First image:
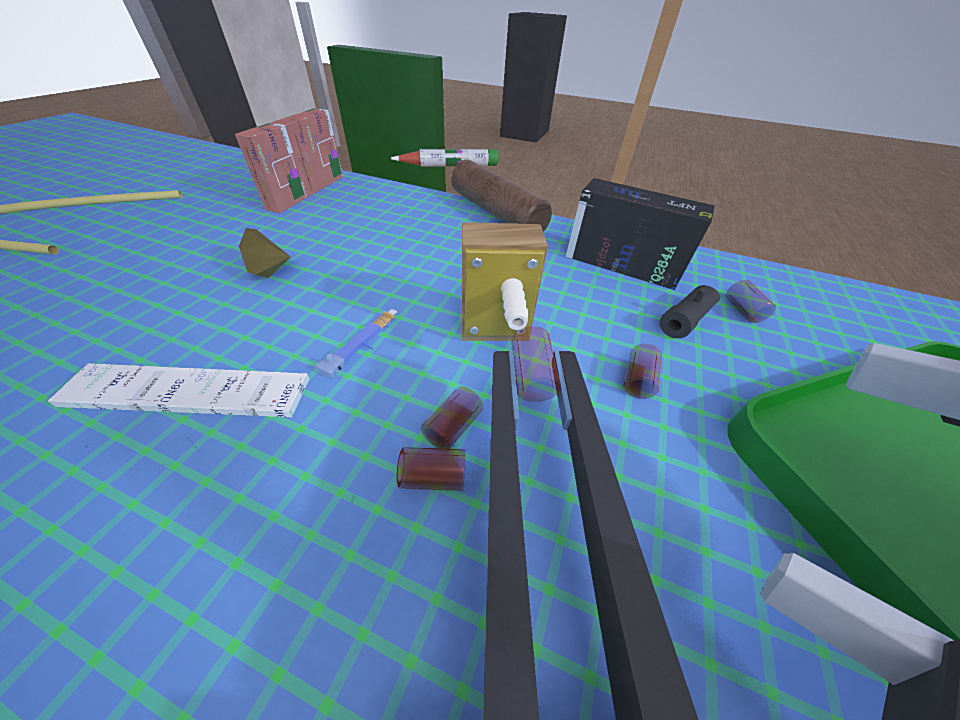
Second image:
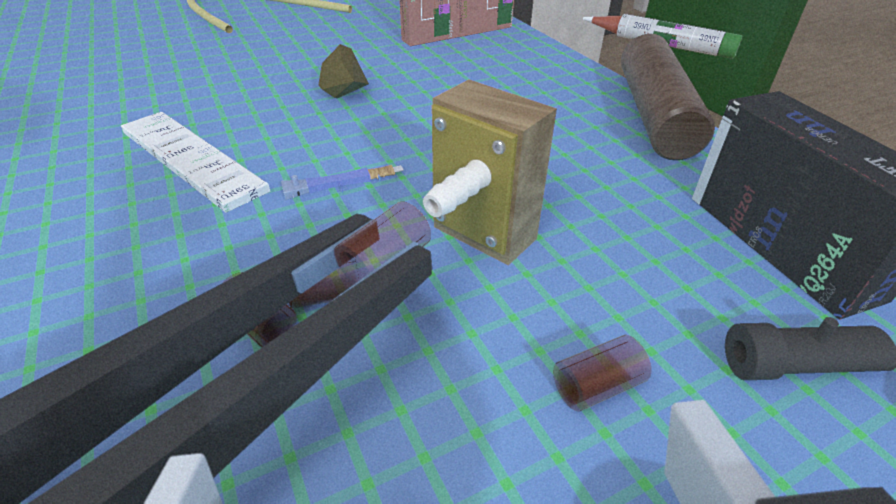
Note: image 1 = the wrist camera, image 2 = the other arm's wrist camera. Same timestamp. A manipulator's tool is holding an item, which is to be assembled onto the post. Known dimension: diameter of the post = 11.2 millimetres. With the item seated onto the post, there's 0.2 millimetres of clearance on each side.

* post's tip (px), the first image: (517, 322)
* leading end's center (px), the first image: (530, 339)
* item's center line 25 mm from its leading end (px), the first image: (537, 387)
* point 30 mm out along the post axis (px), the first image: (526, 371)
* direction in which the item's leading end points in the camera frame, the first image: [-0.02, -0.77, 0.64]
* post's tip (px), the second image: (432, 206)
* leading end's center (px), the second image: (412, 223)
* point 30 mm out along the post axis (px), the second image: (371, 249)
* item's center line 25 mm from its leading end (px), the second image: (356, 265)
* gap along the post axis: 14 mm
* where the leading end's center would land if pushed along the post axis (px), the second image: (440, 203)
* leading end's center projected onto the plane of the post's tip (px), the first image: (526, 318)
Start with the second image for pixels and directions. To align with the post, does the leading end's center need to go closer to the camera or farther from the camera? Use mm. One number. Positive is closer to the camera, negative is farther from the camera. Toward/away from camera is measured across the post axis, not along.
-4
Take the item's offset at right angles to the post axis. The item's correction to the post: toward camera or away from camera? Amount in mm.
Away from camera, 4 mm.
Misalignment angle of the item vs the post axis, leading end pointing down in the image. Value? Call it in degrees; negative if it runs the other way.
-1.3
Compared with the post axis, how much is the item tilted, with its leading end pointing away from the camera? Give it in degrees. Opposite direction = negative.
-3.1
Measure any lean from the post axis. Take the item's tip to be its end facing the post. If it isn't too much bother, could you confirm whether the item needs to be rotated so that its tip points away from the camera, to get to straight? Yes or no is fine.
Yes
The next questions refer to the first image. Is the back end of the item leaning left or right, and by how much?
Left, 1.9°
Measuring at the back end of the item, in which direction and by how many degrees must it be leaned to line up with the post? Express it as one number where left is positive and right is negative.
-1.9°
